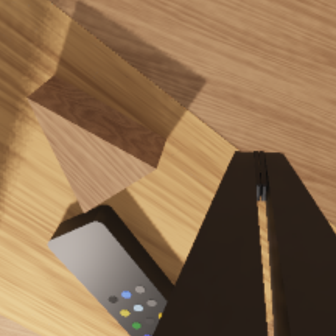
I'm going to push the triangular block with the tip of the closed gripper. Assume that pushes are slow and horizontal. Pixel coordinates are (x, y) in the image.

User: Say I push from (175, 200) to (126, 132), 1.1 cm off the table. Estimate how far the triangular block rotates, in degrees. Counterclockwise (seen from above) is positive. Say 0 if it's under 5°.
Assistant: 28
